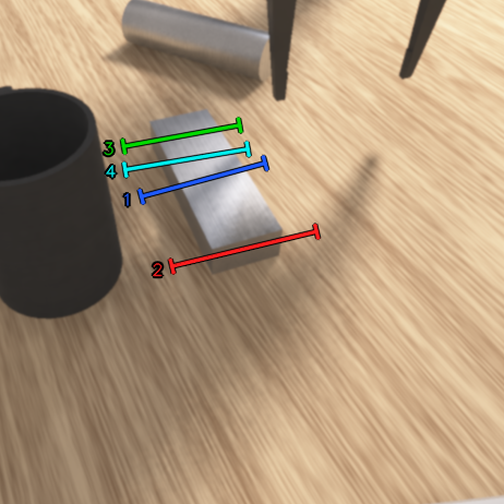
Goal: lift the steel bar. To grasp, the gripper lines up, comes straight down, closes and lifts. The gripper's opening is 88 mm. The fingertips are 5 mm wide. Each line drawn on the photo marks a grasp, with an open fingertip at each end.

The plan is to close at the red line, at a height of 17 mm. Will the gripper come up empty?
Yes
